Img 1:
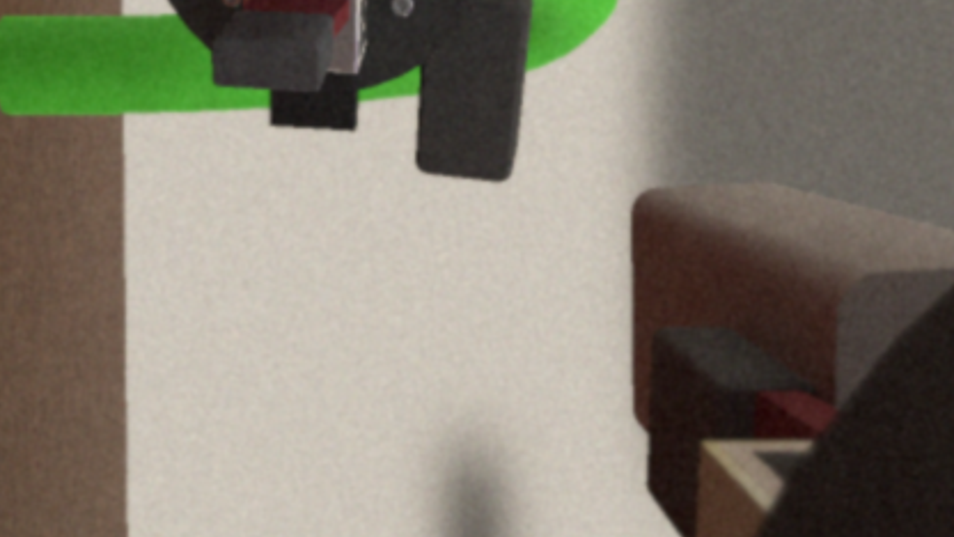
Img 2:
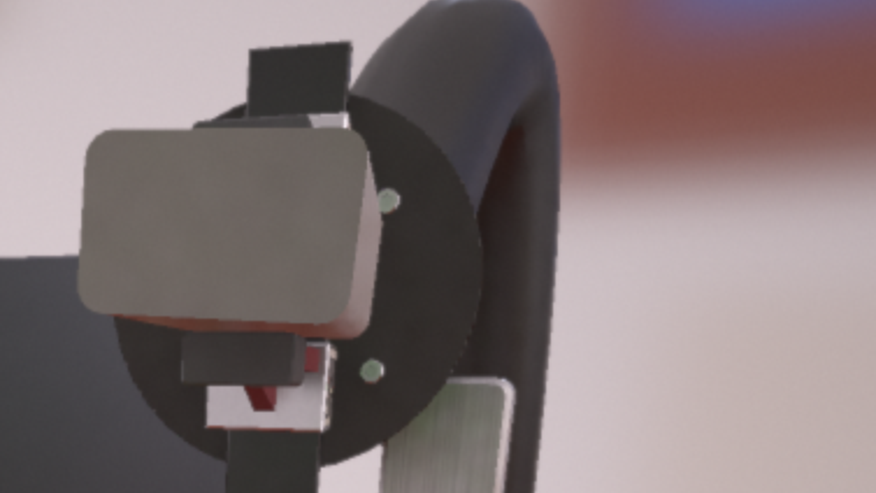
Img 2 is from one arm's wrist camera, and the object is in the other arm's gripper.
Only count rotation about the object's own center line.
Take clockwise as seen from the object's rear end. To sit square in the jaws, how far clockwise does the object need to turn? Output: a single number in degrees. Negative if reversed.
+3
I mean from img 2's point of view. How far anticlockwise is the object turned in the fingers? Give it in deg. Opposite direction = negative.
-3
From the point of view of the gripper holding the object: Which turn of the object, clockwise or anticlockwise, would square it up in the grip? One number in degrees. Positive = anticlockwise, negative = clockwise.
-3
